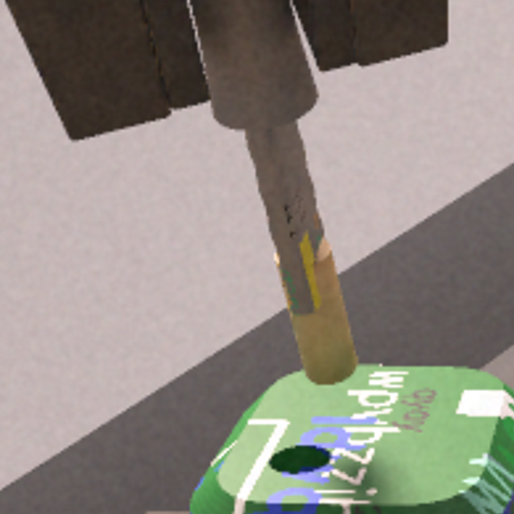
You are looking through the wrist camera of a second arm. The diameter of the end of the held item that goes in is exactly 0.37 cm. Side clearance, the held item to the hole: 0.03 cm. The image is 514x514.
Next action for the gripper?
Tilt the held item's rear end 8° right and 16° farther from the camera, pivoting on its leading end. Shift the held item 0.0025 m left and 0.0038 m closer to the camera. Then guide it straight in.
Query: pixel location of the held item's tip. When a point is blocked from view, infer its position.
(331, 368)
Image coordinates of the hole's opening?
(300, 459)
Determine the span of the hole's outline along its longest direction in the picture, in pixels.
63 px
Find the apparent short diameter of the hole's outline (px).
28 px
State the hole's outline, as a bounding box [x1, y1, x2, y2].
[269, 445, 331, 473]
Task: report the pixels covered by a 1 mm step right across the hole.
14.8
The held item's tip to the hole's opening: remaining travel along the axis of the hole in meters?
0.0050 m
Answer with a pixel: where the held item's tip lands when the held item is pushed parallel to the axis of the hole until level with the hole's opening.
(335, 431)
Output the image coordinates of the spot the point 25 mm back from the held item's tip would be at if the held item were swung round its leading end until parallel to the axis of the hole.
(314, 28)
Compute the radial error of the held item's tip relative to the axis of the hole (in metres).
0.0045 m
